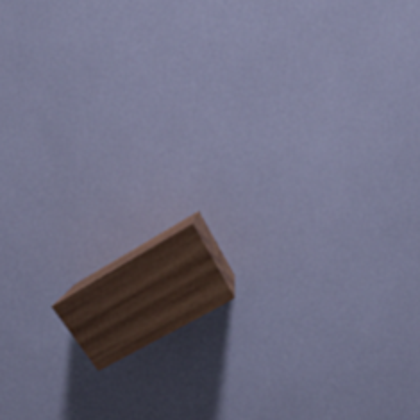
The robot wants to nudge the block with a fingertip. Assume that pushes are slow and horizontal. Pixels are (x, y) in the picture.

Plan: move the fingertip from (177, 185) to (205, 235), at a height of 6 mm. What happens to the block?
It slides, and turns clockwise by about 25° (seen from above).

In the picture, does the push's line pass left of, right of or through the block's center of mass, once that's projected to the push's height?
Right of it
